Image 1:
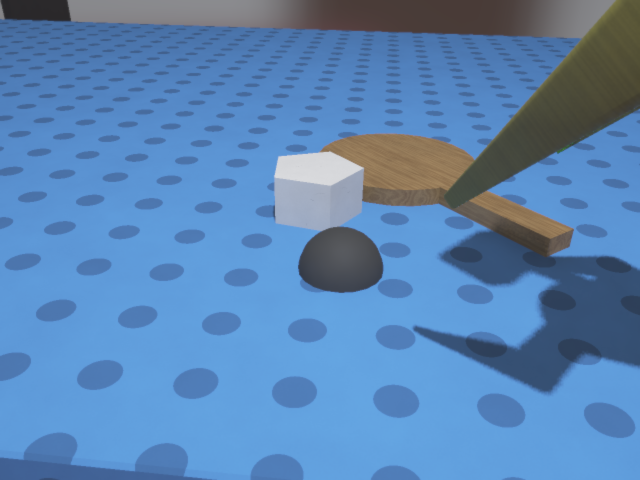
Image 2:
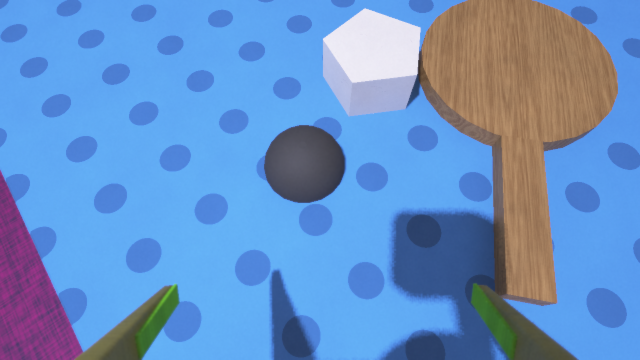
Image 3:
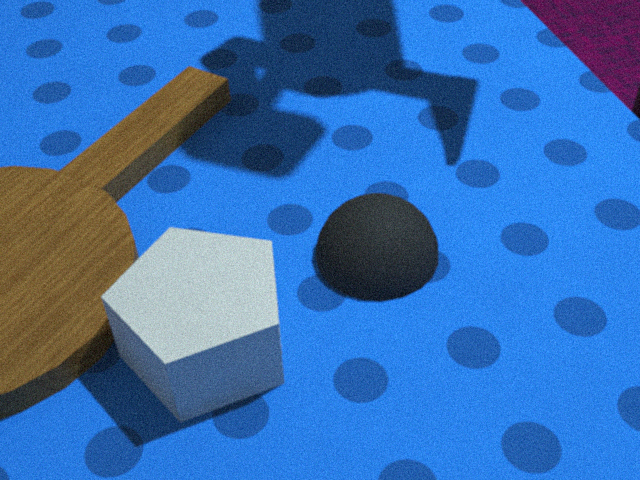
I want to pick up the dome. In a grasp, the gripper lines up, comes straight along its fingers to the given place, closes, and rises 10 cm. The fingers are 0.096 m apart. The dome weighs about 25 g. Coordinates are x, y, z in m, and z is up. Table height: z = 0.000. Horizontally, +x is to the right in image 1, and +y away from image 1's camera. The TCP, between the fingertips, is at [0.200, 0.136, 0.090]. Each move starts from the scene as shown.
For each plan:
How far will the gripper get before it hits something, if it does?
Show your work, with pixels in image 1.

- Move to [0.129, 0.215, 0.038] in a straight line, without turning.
Path of the gripper's tip: [508, 172] to [348, 199]
Height above the table: 0.090 m to 0.038 m
Nothing is in the way.
Answer: All the way

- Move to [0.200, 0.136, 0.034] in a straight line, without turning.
Path of the gripper's tip: [508, 172] to [489, 271]
Height above the table: 0.090 m to 0.034 m
Nothing is in the way.
Answer: All the way

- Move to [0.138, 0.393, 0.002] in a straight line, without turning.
Path of the gripper's tip: [508, 172] to [348, 155]
Height above the table: 0.090 m to 0.002 m
After 0.169 m, a finger hits the pentagonal block at [343, 179].
Answer: About 0.169 m

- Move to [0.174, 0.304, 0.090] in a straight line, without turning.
Path of the gripper's tip: [508, 172] to [407, 85]
Height above the table: 0.090 m to 0.090 m
Nothing is in the way.
Answer: All the way
